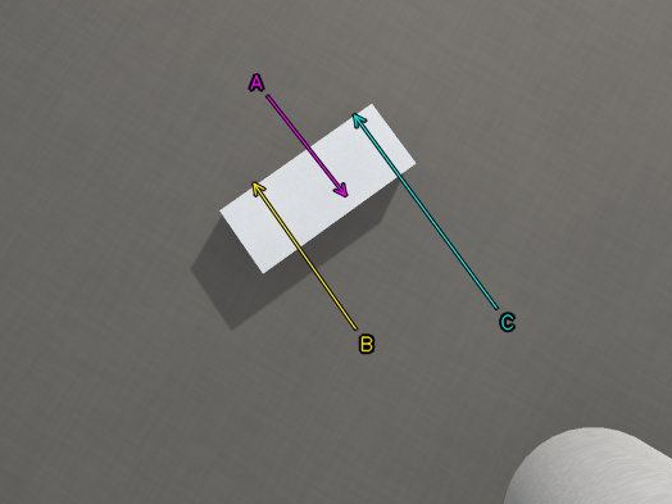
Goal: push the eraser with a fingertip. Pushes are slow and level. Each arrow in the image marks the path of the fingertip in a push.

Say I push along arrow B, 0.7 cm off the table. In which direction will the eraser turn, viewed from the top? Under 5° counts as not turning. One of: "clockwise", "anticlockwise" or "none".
clockwise
